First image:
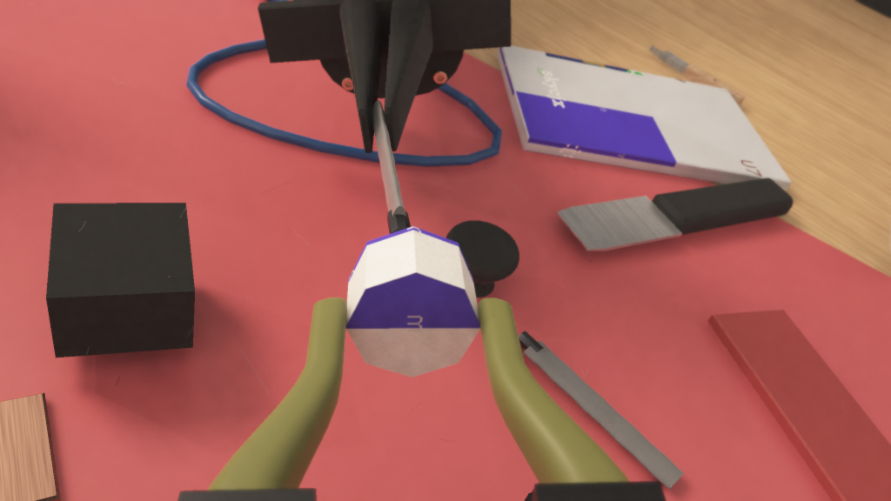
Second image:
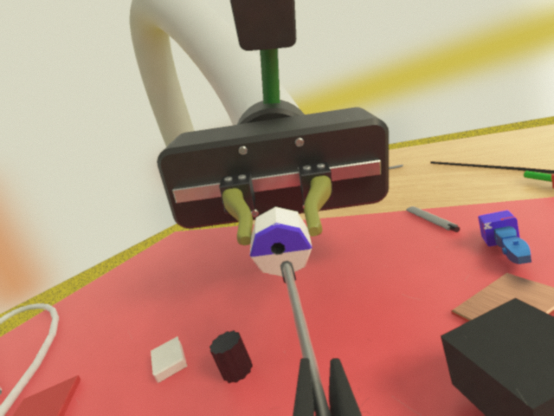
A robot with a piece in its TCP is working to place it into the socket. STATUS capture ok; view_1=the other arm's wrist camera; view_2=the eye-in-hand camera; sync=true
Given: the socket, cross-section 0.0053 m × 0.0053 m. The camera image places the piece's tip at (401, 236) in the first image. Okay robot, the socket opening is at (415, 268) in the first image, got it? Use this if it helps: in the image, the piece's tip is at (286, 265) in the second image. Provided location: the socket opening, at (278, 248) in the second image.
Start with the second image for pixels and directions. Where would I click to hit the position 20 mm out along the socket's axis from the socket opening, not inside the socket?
(279, 279)

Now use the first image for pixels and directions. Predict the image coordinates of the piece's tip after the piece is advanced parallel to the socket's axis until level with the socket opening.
(402, 268)

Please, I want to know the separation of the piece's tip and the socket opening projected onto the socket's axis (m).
0.012 m

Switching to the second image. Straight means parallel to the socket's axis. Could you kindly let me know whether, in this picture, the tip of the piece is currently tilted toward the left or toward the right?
The tip is tilted toward the left.

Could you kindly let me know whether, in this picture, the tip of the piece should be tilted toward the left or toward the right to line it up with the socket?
The tip should be tilted toward the right.

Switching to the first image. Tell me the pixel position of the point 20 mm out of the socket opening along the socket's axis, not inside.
(412, 217)

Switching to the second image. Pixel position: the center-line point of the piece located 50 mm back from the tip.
(315, 385)

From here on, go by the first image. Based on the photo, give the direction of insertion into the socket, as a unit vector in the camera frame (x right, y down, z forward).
[0.07, 0.56, -0.82]

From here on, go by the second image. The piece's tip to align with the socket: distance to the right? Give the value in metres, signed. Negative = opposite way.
-0.003

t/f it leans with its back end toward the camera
true

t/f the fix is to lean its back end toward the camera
false

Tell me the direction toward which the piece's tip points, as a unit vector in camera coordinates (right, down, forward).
[-0.11, -0.39, 0.91]

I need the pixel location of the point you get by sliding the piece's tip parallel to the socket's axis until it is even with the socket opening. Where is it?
(284, 247)

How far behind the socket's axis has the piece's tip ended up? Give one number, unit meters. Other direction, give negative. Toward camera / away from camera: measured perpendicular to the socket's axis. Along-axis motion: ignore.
0.000
